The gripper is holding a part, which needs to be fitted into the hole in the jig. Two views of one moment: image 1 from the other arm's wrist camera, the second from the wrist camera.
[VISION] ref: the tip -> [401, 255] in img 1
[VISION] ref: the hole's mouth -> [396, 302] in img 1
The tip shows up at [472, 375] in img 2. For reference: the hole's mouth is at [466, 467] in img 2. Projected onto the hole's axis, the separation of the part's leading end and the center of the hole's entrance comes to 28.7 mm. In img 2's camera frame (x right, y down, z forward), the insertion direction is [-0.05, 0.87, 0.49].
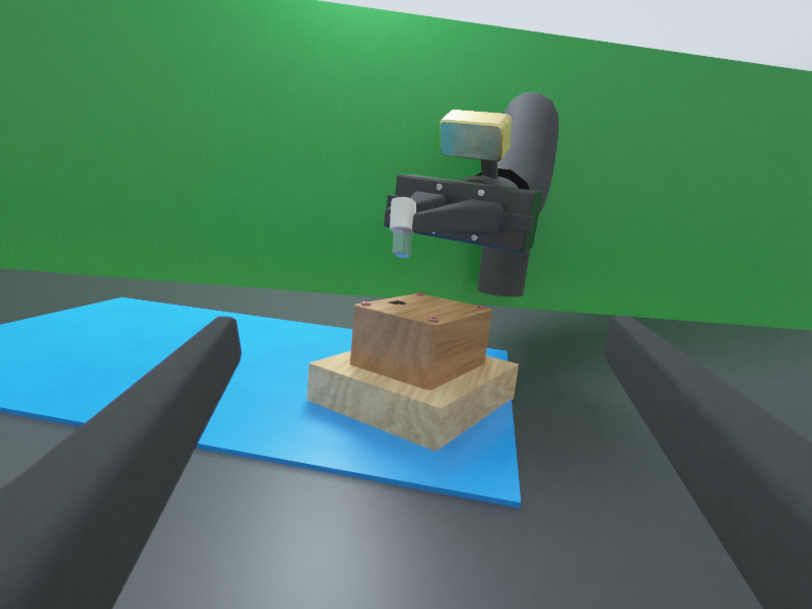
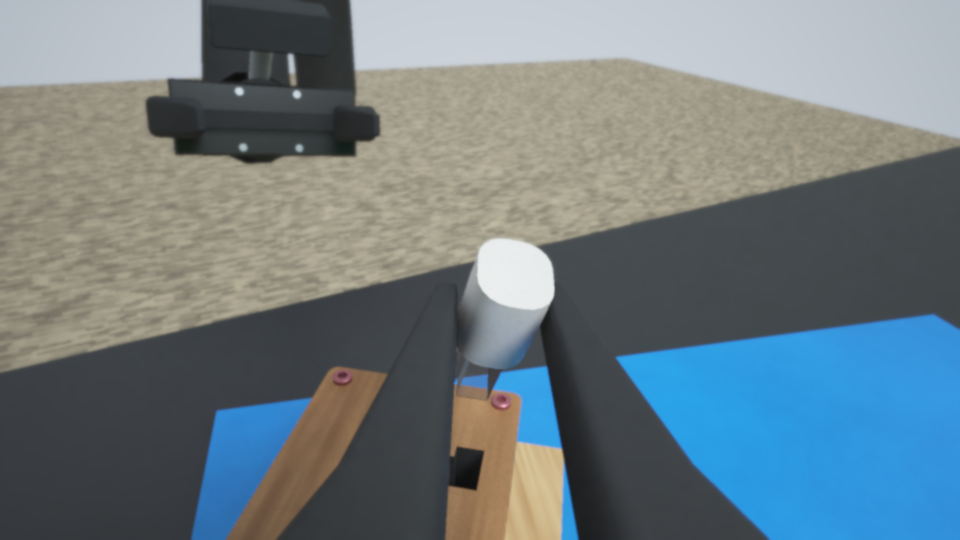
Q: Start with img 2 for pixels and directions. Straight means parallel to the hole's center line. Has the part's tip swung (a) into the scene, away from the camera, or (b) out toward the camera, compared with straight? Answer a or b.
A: a
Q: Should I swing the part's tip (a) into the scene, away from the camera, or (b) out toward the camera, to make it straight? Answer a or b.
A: b
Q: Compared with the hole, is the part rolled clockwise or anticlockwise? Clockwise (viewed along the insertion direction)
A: Anticlockwise
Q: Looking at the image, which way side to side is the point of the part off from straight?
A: Left
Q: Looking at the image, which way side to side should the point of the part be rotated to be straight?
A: Right
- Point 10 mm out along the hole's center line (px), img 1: [398, 286]
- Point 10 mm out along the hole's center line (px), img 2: [468, 437]
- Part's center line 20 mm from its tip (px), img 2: [496, 318]
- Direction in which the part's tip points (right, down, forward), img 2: [-0.23, 0.66, 0.71]
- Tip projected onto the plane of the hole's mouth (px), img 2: [466, 468]
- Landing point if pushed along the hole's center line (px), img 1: [396, 302]
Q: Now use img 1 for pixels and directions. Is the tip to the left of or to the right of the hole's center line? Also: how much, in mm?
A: Left, 0.1 mm
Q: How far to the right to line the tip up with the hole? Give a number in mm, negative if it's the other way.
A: 0.1
